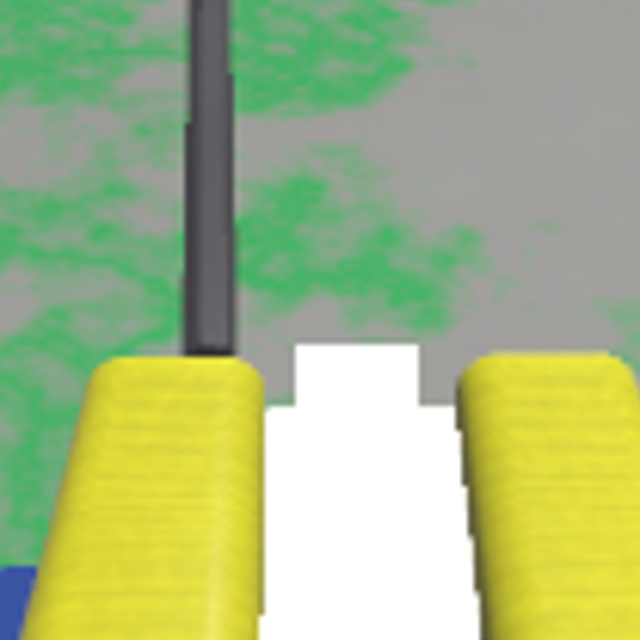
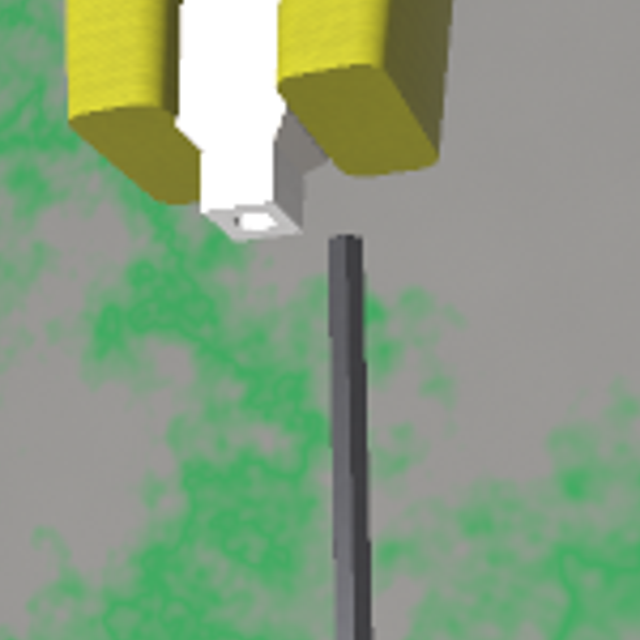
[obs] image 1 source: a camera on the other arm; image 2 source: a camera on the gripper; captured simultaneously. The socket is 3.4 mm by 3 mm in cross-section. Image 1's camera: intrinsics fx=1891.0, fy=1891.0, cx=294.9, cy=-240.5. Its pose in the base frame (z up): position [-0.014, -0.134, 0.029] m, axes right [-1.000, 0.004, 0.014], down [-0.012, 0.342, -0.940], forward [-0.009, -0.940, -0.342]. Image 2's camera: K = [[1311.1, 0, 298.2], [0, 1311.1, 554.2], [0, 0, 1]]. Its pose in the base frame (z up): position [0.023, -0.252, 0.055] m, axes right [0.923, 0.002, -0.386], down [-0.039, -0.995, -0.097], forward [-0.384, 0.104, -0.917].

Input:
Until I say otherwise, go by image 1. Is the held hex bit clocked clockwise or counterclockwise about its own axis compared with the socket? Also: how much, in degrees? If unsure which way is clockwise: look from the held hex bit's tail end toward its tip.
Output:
Can't tell exactly from this view: probably between 42.0° clockwise and 10.0° clockwise. I'd look again from closer, or from another side.

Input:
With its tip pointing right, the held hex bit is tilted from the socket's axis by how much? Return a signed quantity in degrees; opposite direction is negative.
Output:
2.2

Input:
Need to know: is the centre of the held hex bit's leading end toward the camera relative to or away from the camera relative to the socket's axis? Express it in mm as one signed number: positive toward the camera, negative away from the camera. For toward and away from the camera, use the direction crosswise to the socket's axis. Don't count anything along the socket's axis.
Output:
-0.3
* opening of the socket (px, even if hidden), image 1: (355, 393)
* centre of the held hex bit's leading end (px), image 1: (209, 366)
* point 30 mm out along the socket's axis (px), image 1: (340, 78)
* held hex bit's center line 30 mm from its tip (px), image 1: (209, 62)
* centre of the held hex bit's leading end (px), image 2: (345, 240)
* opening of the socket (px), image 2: (253, 221)
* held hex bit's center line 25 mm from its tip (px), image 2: (352, 564)
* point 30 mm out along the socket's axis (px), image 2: (242, 601)
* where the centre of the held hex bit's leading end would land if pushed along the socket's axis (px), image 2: (345, 210)
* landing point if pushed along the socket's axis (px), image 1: (208, 398)

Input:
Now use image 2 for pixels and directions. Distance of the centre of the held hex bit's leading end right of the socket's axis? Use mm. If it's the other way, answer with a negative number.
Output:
7.2
